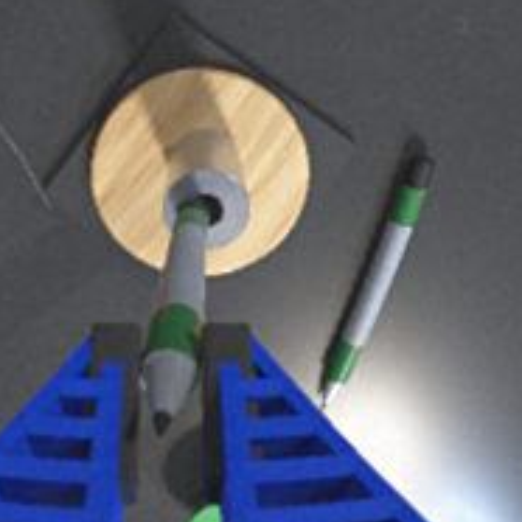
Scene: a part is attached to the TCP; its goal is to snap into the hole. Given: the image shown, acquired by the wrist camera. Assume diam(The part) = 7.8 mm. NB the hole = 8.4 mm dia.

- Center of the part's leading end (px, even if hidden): (192, 212)
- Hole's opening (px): (206, 210)
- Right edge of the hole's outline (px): (223, 210)
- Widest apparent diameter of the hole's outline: 35 px
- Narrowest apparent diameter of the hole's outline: 32 px
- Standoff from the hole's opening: 0.4 mm
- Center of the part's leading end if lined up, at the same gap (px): (206, 211)
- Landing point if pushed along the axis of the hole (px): (192, 212)
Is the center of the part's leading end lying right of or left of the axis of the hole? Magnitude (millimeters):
Left, 3.3 mm
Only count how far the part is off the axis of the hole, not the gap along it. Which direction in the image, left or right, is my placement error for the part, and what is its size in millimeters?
Left, 3.3 mm
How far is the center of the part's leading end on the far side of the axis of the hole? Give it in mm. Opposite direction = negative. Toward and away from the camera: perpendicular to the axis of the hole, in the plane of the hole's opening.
0.4
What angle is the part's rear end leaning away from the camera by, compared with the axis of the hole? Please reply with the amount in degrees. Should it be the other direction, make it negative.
-5
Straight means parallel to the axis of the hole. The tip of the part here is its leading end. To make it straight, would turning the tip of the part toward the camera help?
Yes
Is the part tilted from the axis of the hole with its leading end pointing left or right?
Right
